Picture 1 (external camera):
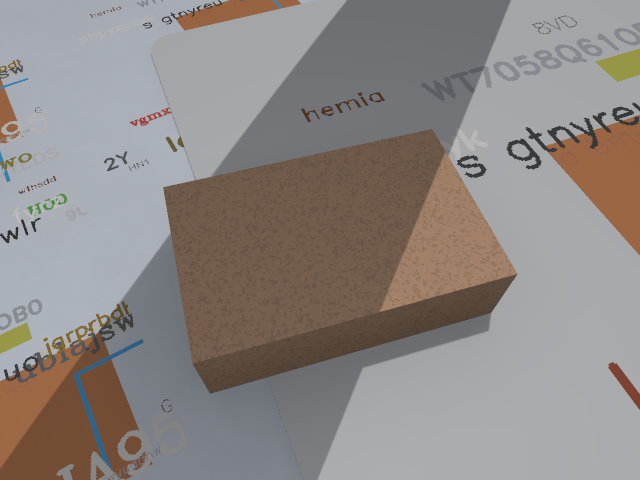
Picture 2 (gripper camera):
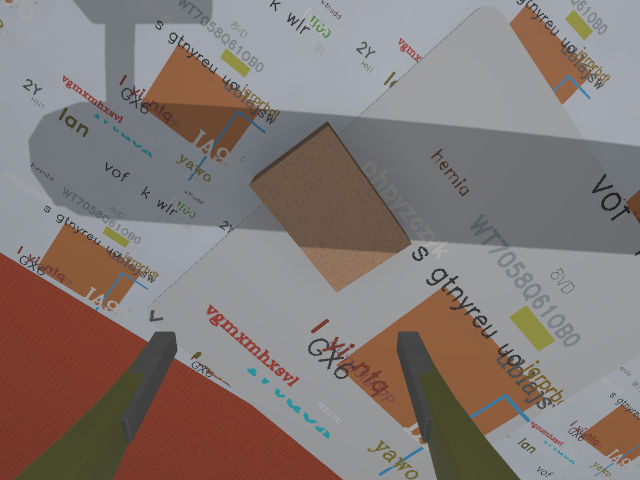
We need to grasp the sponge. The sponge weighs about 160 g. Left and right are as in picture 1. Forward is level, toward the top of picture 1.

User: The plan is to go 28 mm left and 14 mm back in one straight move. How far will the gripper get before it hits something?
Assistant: All the way
